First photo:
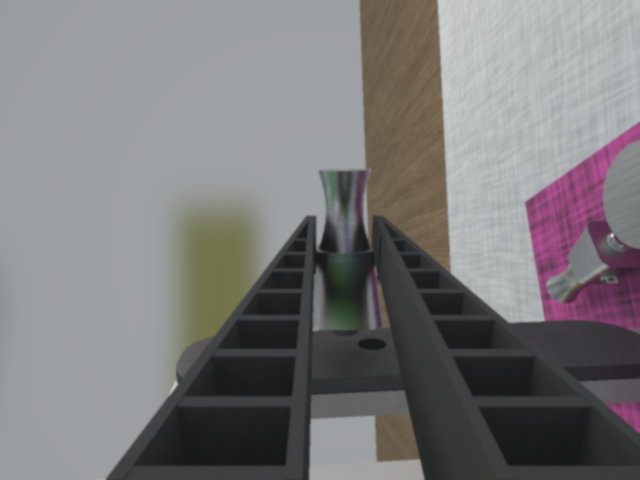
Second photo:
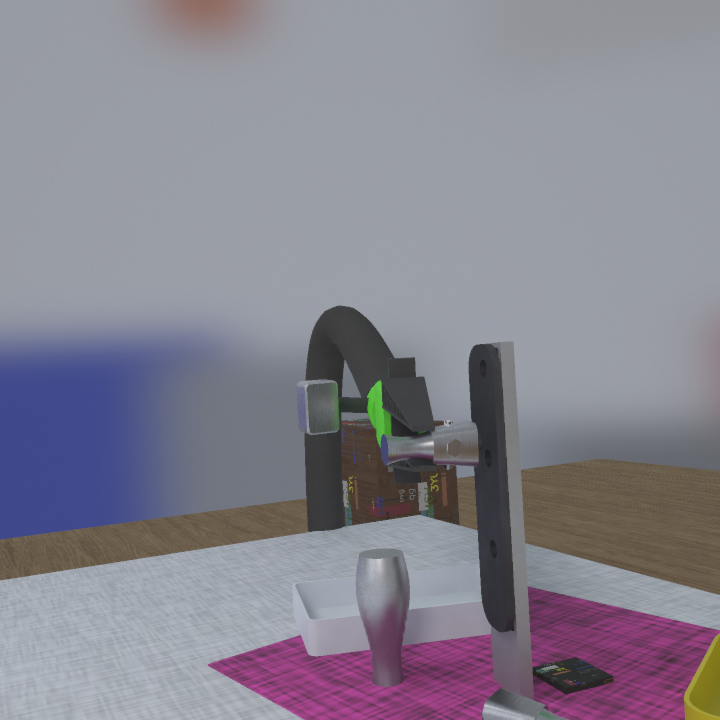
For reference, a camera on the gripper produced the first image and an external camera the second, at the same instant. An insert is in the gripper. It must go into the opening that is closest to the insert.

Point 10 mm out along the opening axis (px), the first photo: [372, 319]
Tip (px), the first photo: [344, 330]

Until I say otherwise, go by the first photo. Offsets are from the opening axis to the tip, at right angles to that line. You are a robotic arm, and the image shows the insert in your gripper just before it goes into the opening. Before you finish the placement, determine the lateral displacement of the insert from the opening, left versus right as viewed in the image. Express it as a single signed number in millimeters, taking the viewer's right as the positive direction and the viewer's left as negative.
-10.5 mm
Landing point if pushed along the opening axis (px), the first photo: [344, 344]

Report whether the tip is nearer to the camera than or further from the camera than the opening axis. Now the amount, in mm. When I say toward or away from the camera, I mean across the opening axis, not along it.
1.4 mm nearer
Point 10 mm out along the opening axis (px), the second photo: [473, 459]
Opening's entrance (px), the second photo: [488, 458]
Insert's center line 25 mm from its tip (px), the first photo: [344, 267]
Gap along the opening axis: 5.7 mm
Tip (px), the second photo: [478, 442]
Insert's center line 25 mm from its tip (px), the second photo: [440, 445]
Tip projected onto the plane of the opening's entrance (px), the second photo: [487, 441]
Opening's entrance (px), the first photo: [372, 344]

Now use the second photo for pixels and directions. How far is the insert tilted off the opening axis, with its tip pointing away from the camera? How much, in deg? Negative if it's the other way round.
0
